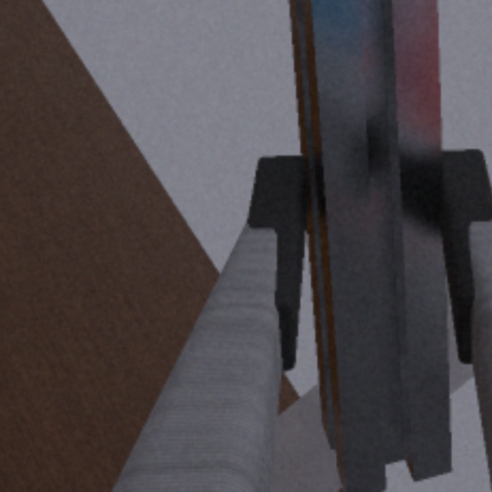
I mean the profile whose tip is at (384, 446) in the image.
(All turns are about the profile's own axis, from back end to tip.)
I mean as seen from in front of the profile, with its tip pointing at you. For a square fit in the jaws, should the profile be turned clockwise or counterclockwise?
Counterclockwise
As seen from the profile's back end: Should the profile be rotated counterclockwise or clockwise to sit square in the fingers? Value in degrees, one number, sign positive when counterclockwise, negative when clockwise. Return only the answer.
-15
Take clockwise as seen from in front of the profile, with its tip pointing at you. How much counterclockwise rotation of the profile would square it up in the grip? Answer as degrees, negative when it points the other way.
15
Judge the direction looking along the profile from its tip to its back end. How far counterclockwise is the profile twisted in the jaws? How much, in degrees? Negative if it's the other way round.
-15
